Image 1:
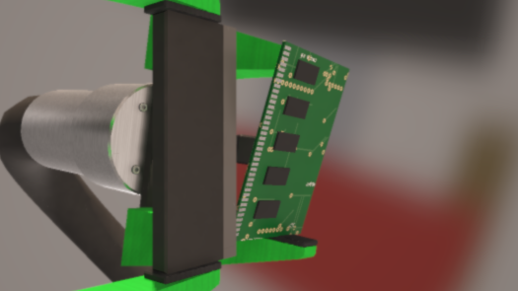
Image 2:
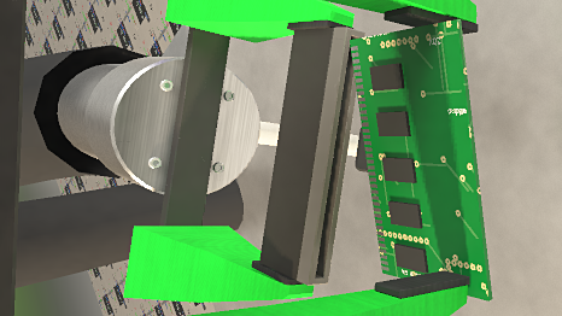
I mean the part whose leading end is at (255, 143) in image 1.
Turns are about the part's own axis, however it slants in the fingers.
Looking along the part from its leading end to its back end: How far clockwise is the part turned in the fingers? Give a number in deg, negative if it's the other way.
12
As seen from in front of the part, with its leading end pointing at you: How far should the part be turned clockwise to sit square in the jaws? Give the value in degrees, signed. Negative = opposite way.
-12
